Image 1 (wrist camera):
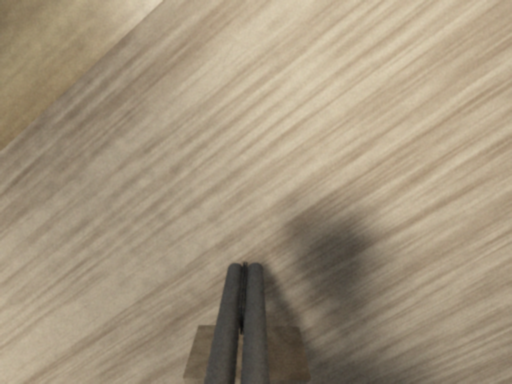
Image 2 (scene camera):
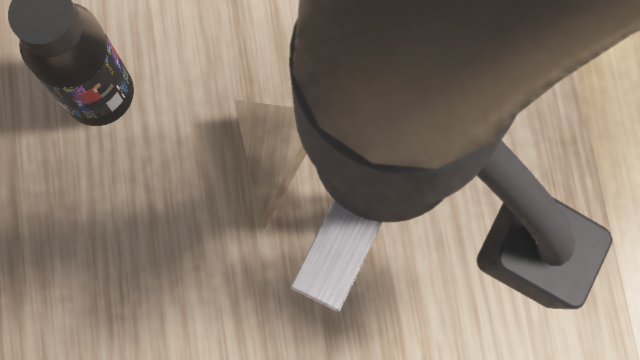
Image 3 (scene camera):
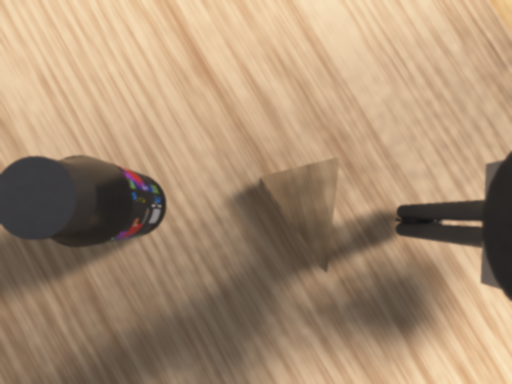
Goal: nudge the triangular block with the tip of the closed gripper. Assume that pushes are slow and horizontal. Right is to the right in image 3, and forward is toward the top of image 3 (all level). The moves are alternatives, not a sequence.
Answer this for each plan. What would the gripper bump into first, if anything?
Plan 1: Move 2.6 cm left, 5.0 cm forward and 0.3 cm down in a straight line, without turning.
Nothing
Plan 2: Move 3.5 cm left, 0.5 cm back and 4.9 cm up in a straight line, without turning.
Nothing
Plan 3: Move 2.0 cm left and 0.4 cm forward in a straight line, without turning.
Nothing
